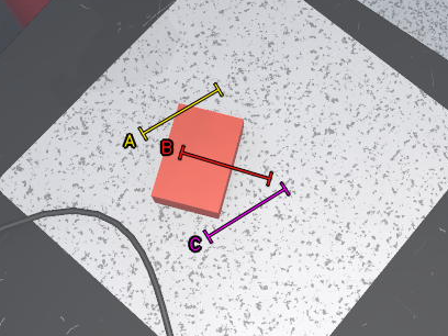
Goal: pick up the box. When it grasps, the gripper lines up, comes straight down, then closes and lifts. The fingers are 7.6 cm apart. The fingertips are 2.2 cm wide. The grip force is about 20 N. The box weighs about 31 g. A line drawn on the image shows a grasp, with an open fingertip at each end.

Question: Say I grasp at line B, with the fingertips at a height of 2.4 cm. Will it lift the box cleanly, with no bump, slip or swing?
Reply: No.
